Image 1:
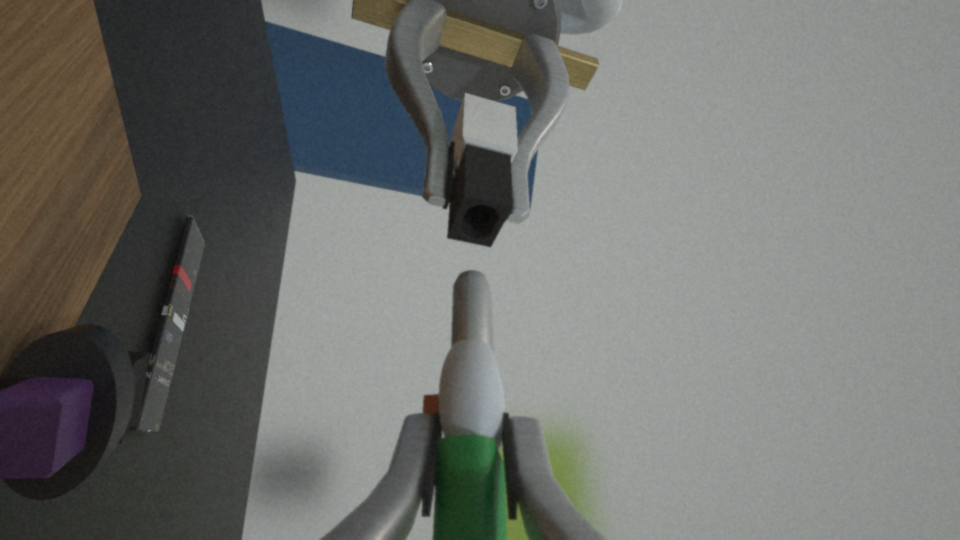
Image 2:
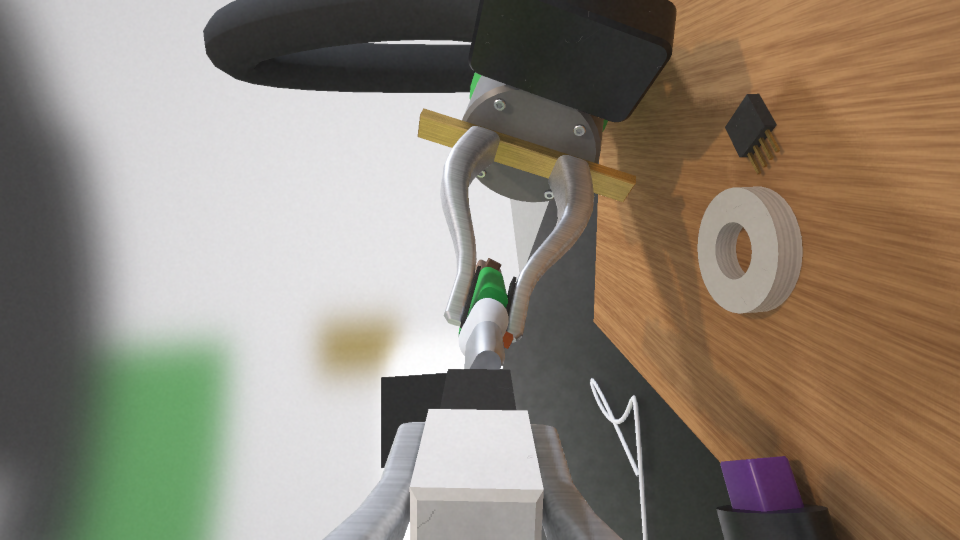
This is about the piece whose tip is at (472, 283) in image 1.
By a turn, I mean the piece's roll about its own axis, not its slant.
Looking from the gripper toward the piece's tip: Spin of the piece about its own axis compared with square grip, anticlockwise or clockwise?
anticlockwise
